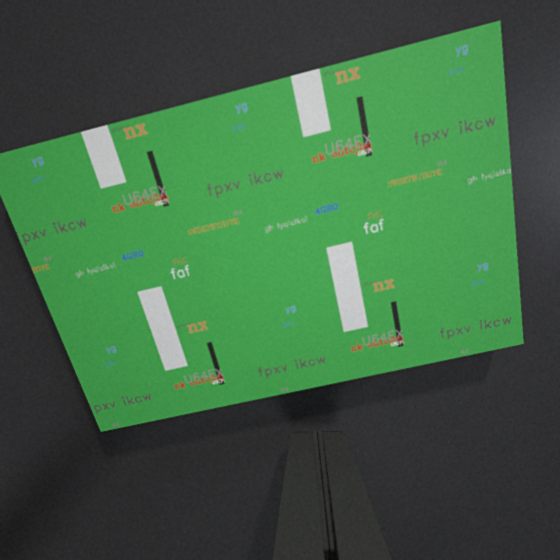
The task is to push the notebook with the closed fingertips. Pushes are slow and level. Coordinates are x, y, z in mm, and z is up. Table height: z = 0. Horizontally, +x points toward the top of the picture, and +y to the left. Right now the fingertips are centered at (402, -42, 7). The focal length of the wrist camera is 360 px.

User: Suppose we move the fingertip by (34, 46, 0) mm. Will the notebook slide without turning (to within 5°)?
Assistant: No.
